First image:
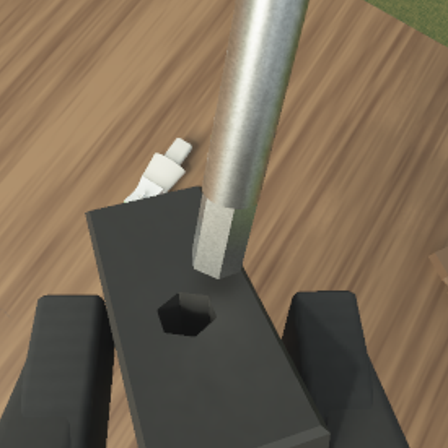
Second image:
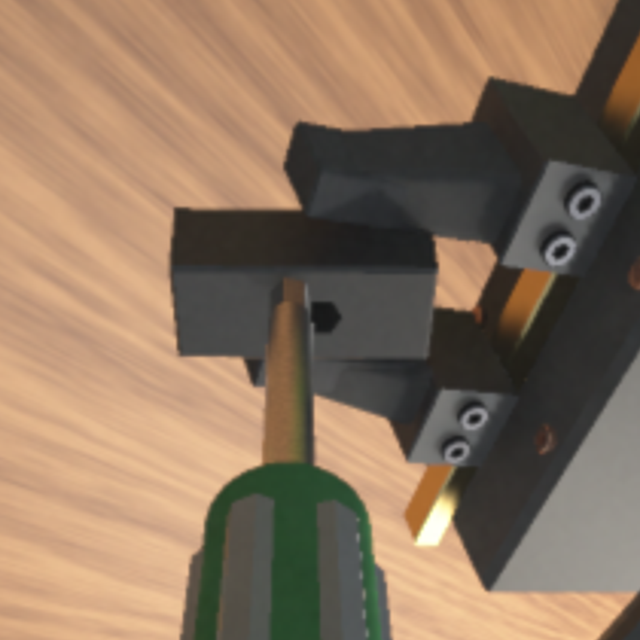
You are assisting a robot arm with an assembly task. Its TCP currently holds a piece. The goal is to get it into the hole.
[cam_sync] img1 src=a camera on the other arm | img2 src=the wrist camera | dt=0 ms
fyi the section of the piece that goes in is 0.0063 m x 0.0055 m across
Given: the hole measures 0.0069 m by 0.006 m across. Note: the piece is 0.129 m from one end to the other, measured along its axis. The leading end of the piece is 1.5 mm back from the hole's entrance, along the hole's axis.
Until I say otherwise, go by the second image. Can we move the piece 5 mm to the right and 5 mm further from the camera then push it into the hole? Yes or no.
No. Tilt the piece's rear end 13.5 deg further from the camera, pivoting on its tip. Roll it 12.8 deg anticlockwise, as seen from its rear end. Then make that move, and guide it straight in.
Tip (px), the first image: (215, 263)
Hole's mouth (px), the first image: (186, 313)
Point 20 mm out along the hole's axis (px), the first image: (166, 163)
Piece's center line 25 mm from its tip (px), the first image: (260, 57)
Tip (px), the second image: (290, 295)
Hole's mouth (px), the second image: (320, 317)
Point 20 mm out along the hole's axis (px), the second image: (323, 402)
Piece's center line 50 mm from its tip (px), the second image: (288, 462)
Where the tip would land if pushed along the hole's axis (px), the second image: (290, 289)
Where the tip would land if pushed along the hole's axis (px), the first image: (216, 272)
